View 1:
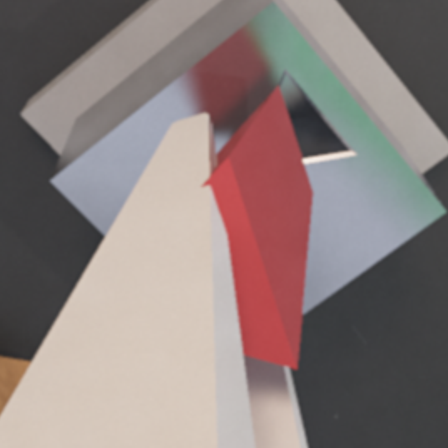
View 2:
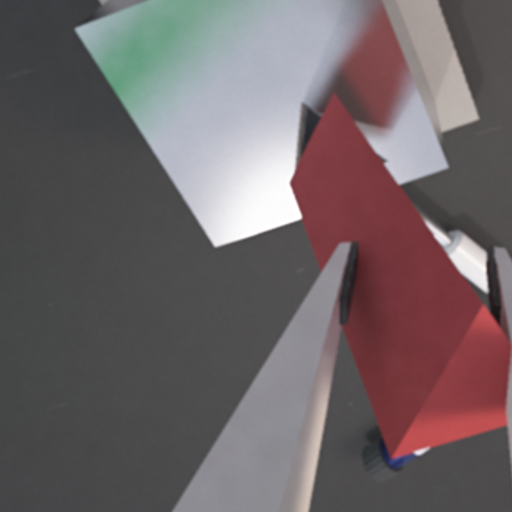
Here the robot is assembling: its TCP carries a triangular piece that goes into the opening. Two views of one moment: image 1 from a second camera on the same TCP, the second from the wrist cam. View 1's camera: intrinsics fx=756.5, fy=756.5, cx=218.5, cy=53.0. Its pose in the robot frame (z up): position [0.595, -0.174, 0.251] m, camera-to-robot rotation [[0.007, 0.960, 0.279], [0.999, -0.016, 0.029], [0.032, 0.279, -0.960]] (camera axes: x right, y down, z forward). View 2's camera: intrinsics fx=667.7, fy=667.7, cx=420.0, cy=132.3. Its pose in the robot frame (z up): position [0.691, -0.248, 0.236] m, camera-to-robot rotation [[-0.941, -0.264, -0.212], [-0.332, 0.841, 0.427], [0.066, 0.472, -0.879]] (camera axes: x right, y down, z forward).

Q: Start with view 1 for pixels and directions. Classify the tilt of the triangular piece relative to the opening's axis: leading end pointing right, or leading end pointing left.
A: Right
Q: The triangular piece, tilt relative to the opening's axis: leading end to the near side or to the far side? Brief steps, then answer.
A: Leading end at (265, 148)
50 mm back along its center line: (243, 194)
If it were straight, that would be at (288, 251)
The difference has a component of 62.0 px to the near side
At about 4.69 px/mm, that's 62.0 / 4.69 = 13.2 mm
Its back end leans asin(13.2 / 50) = 15° that way, so its leading end points to the far side
=> Far side
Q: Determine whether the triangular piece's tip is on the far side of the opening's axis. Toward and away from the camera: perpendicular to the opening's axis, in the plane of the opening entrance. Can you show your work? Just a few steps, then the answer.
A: View 1: leading end at (265, 148), opening at (294, 133)
View 2: leading end at (337, 148), opening at (327, 153)
Let g be the gap along the axis, d the offset away from view 1's camera, and s the offset to the right in view 1
s ≈ -8.5 mm
In view 1 it looks 1.3 mm out along the axis: 0.4 g + 0.92 d + 0.05 s = 1.3
In view 2 it looks -1.7 mm out along the axis: 0.5 g + 0.08 d + 0.86 s = -1.7
Solving: g = 11.7 mm, d = -3.2 mm
=> No
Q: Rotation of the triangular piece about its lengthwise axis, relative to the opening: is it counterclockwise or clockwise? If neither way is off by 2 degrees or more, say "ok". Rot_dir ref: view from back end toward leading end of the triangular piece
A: Clockwise
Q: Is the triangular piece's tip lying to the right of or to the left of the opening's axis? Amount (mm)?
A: Left, 8.5 mm
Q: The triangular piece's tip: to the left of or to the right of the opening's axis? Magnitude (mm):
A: Left, 8.5 mm
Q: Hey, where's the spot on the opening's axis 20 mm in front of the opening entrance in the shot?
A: (305, 164)
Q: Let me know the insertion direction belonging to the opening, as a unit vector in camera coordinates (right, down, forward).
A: [-0.03, -0.28, 0.96]
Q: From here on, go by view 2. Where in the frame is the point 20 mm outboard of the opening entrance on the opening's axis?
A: (323, 190)
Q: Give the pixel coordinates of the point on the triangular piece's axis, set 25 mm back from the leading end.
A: (360, 187)
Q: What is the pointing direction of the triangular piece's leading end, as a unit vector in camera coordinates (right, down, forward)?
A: [-0.33, -0.37, 0.87]
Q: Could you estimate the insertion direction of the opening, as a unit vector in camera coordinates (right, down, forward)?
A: [-0.07, -0.47, 0.88]
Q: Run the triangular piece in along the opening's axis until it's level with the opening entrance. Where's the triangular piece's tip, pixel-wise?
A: (338, 128)
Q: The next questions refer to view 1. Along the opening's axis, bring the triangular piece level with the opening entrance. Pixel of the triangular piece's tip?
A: (261, 130)
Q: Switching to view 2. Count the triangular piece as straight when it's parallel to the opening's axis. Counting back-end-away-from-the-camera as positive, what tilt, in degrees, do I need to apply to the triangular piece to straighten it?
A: 8 degrees
